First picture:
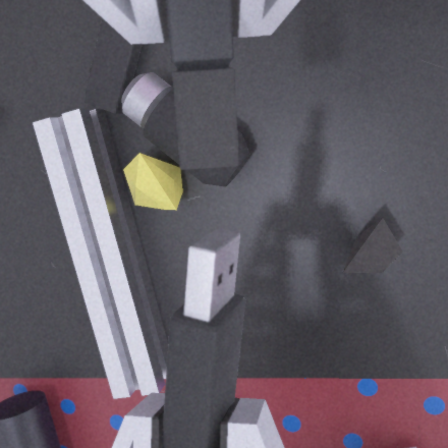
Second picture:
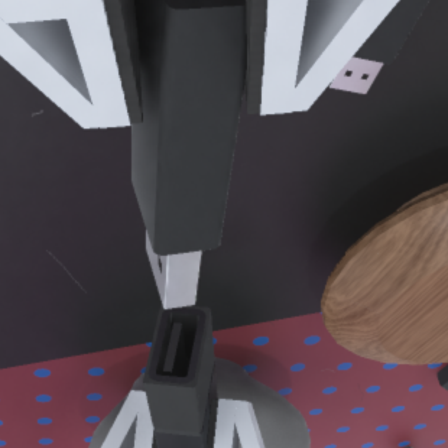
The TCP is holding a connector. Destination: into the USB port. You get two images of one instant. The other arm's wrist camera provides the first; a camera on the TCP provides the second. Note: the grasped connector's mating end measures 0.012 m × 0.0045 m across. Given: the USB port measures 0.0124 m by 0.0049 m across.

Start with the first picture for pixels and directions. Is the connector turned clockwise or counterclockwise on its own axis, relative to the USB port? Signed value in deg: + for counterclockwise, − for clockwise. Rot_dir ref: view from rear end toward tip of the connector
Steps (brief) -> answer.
Across its tip, its midline runs from (203, 236) to (228, 241)
Matched to the USB port, that would run from (202, 237) to (229, 239)
So it's rolled about 24° counterclockwise
=> 24
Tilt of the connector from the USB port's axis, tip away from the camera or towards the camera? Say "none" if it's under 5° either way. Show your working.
Tip at (216, 238)
30 mm back along its center line: (201, 396)
If it were straight, that would be at (226, 395)
The difference has a component of 0.3 px towards the camera
At about 3.37 px/mm, that's 0.3 / 3.37 = 0.1 mm
Its rear end leans asin(0.1 / 30) = 0° that way
=> none
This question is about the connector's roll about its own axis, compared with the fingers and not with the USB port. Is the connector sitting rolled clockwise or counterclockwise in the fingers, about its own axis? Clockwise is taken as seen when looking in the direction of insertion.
counterclockwise
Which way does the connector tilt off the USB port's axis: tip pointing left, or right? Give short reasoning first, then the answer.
Tip at (216, 238)
30 mm back along its center line: (201, 396)
If it were straight, that would be at (226, 395)
The difference has a component of 24.4 px left
At about 5.54 px/mm, that's 24.4 / 5.54 = 4.4 mm
Its rear end leans asin(4.4 / 30) = 8° that way, so its tip points right
=> right
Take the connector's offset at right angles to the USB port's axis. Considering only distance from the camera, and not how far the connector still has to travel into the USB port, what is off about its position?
It is too far from the camera
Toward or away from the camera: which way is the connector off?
Away from the camera
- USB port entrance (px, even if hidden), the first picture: (209, 158)
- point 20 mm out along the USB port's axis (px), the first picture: (217, 278)
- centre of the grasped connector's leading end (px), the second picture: (169, 275)
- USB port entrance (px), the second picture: (177, 344)
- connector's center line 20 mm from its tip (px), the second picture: (178, 163)
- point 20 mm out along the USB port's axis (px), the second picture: (165, 252)
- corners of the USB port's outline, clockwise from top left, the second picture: (169, 312), (199, 314), (186, 377), (155, 375)
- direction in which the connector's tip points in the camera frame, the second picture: [-0.09, 0.54, 0.84]
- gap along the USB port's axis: 13.7 mm
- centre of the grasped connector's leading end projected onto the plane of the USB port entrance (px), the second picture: (178, 335)
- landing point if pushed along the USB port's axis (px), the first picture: (210, 156)
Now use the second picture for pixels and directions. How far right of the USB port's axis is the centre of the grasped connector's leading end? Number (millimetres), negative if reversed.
0.2
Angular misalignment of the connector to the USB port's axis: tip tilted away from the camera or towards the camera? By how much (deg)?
3° away
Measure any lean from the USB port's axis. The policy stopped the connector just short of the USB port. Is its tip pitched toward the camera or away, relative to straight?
Its tip is pitched away from the camera.
